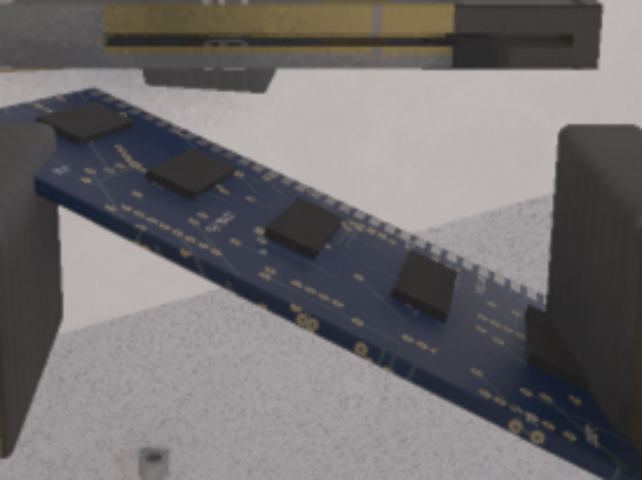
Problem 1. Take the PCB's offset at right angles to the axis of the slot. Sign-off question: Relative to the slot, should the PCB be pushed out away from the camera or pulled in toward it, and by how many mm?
In toward the camera, 13 mm
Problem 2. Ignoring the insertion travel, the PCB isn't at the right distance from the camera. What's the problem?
It's too far from the camera.
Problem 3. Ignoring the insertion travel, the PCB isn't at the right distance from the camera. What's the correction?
Bring it closer to the camera.
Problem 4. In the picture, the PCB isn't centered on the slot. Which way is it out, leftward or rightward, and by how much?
Leftward, 6 mm
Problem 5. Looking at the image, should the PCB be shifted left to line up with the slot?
No
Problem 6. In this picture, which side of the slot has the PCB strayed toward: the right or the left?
It has strayed toward the left.
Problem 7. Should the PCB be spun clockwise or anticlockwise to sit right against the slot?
anticlockwise
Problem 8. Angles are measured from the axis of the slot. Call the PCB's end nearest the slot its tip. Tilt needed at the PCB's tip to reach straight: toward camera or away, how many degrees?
Toward, 16°
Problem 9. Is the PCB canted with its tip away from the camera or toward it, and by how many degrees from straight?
Tip away from the camera, 16°
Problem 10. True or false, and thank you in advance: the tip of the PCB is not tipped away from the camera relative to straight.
False
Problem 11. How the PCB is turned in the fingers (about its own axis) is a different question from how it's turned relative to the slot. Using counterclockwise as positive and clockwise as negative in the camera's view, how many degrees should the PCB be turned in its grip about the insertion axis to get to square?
+22°
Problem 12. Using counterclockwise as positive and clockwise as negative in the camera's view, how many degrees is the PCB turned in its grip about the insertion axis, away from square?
-22°
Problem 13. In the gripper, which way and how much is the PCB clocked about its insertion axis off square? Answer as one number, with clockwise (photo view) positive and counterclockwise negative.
22°
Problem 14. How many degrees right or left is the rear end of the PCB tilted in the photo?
12° left.
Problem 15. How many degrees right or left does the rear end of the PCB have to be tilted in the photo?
12° right.
